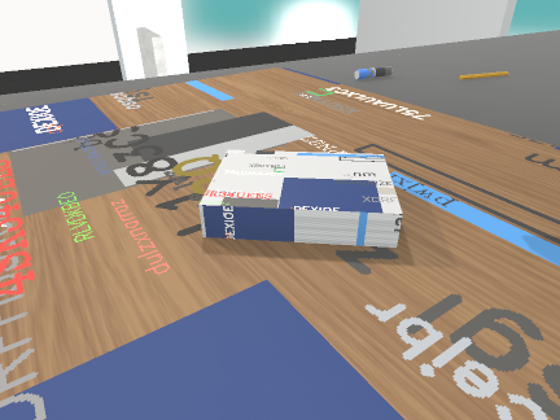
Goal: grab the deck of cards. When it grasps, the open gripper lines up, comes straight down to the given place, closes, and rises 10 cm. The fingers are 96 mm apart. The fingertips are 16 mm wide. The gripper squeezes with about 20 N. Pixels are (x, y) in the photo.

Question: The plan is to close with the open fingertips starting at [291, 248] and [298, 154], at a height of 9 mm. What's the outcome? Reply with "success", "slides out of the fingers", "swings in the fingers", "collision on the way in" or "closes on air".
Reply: success
